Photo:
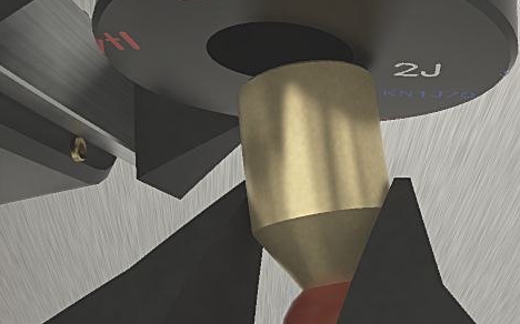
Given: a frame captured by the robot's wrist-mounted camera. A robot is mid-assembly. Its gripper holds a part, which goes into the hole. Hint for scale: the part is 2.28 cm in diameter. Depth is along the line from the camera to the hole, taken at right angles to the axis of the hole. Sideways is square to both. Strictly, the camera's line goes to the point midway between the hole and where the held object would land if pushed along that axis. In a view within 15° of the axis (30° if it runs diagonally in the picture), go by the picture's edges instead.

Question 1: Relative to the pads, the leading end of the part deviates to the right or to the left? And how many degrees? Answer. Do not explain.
left, 12°

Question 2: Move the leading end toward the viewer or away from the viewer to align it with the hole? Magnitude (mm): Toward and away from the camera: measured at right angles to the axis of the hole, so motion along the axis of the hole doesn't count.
toward, 5.6 mm

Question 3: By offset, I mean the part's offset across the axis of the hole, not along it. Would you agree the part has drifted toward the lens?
No
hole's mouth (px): [279, 54]
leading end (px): [304, 87]
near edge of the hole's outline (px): [281, 22]
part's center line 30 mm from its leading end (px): [332, 270]
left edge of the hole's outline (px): [206, 49]
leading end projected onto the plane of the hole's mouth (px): [306, 69]
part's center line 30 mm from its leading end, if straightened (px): [296, 273]
